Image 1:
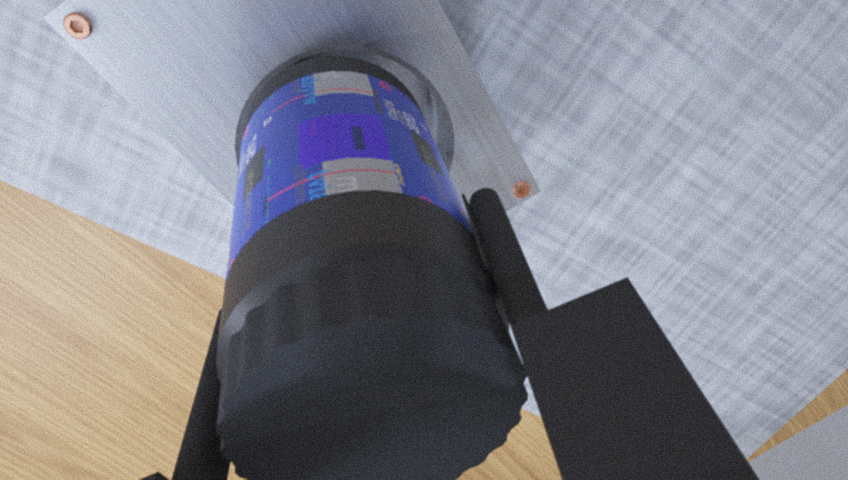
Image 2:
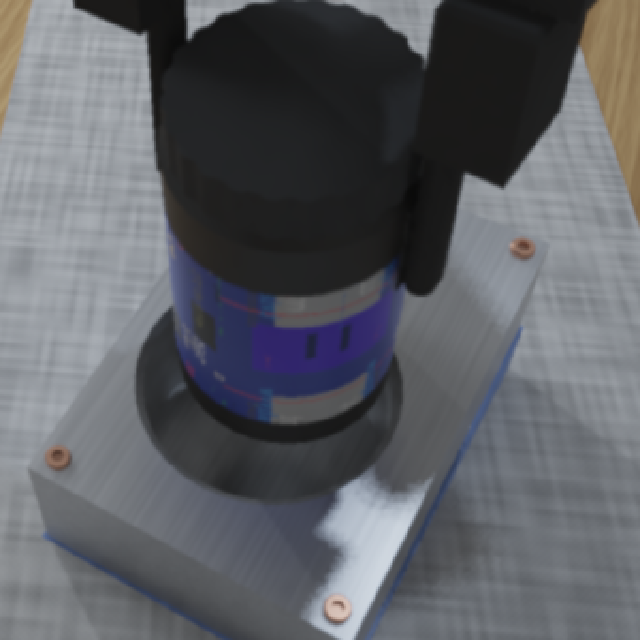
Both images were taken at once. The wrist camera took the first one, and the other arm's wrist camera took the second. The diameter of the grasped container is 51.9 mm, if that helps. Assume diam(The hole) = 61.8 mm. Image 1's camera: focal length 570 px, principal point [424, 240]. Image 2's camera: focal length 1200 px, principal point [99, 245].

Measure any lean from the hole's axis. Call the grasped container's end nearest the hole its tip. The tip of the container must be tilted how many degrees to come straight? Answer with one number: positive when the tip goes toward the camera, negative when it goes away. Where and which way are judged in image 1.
-2°
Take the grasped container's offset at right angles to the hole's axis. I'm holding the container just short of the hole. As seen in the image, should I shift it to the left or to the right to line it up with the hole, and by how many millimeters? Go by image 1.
To the right, 2.9 mm
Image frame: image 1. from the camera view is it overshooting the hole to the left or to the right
to the left
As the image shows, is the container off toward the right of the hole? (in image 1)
No
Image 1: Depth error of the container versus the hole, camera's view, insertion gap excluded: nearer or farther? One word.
nearer
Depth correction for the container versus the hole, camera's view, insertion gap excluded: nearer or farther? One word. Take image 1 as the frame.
farther
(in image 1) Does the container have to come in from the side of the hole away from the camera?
No
